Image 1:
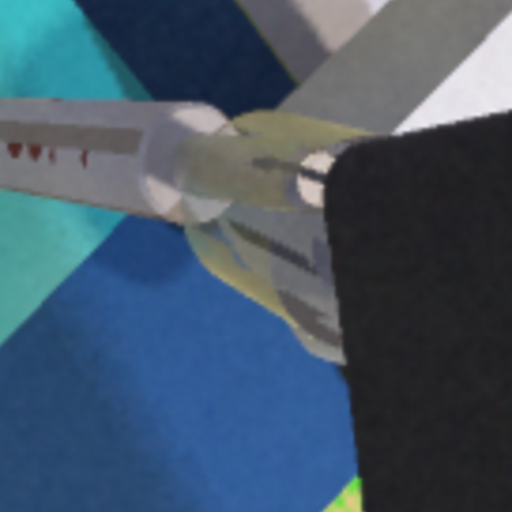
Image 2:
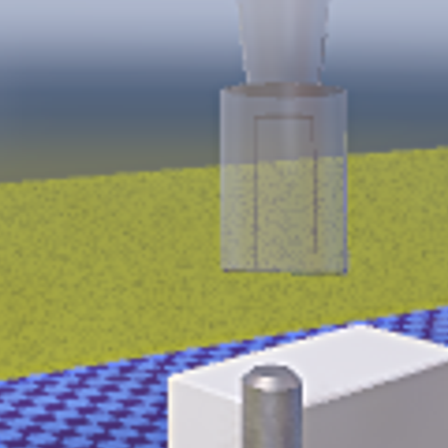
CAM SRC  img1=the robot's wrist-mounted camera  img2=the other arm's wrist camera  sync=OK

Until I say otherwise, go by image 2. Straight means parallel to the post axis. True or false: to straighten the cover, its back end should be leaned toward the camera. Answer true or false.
true
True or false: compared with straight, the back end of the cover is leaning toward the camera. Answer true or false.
false
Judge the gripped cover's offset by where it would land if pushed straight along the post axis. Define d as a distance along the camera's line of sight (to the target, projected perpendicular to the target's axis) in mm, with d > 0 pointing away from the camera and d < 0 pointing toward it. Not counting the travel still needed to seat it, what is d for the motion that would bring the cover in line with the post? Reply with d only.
-10.2
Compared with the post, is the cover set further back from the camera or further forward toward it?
Further back
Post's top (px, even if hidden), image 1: (319, 179)
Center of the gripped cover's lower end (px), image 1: (266, 201)
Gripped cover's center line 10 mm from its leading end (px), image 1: (312, 220)
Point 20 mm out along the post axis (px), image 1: (463, 197)
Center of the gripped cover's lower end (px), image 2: (284, 272)
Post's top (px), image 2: (272, 371)
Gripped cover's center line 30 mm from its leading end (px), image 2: (283, 11)
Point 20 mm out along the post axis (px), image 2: (273, 179)
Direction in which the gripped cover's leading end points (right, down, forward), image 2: [-0.02, 0.97, -0.22]
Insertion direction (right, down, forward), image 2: [-0.01, 1.00, -0.02]
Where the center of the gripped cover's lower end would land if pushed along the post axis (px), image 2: (284, 343)
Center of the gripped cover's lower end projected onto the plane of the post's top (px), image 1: (217, 193)
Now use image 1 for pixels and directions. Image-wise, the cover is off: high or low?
Low
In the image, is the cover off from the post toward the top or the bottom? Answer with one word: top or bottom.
bottom
